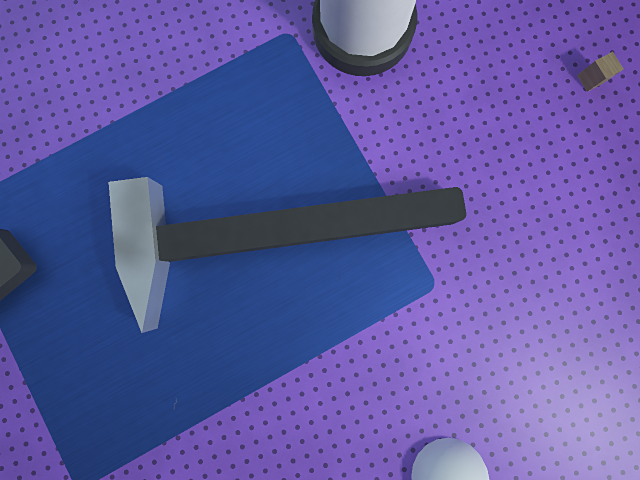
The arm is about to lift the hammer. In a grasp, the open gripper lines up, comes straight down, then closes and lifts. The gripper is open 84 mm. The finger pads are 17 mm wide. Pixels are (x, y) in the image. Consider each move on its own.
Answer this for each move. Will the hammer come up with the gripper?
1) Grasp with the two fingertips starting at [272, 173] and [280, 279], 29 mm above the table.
No
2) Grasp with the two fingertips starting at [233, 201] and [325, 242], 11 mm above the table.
No
